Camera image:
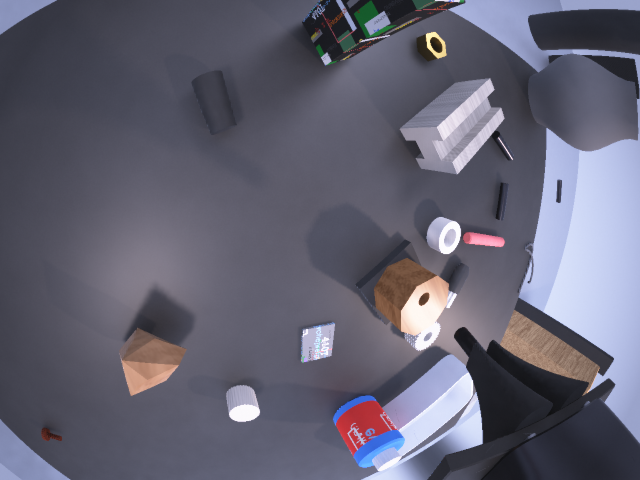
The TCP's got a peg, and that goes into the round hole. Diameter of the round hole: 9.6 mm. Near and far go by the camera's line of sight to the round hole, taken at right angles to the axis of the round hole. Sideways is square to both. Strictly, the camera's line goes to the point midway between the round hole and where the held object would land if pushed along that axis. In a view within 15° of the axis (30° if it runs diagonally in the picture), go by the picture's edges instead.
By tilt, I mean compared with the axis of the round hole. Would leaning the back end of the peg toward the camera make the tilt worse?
Yes
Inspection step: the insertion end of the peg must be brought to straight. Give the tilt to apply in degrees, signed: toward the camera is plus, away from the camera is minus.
20°
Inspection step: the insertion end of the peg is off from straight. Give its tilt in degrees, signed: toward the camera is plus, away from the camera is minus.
-20°
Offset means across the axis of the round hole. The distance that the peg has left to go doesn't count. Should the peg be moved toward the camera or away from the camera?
toward the camera
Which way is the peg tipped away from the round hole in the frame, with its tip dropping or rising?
rising
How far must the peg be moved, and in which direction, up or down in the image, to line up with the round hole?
3.4 mm up
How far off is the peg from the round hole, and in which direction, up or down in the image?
3.4 mm down
